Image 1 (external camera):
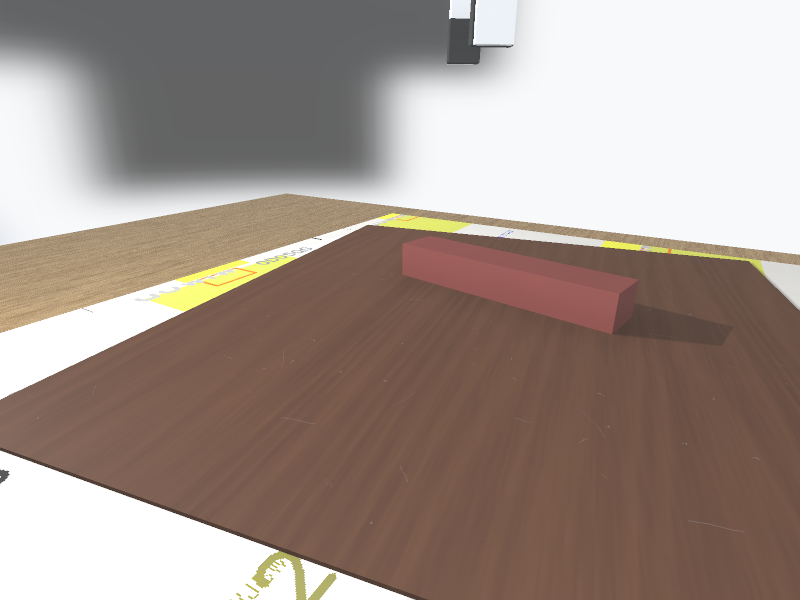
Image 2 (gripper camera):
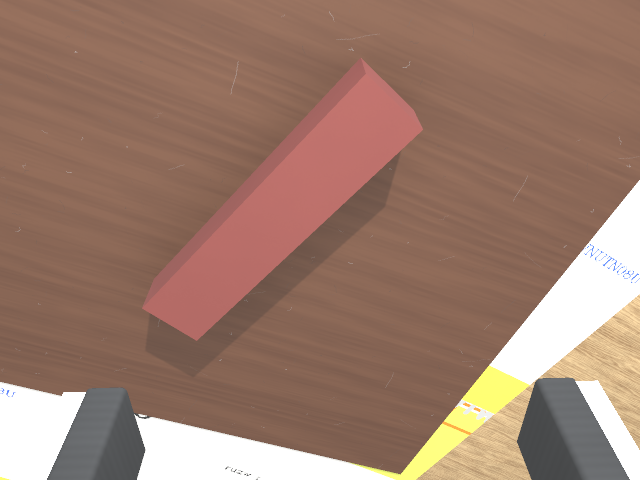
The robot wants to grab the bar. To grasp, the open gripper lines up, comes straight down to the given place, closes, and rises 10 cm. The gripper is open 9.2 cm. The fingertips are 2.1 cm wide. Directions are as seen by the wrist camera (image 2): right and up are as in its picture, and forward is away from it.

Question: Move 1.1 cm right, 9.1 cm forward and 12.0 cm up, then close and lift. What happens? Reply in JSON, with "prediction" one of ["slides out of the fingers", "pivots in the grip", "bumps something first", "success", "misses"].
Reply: {"prediction": "slides out of the fingers"}

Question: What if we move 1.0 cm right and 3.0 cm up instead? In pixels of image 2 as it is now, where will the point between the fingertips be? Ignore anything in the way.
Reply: (373, 291)

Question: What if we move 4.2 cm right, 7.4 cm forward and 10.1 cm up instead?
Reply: (438, 82)

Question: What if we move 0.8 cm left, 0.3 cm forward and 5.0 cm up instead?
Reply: (299, 204)
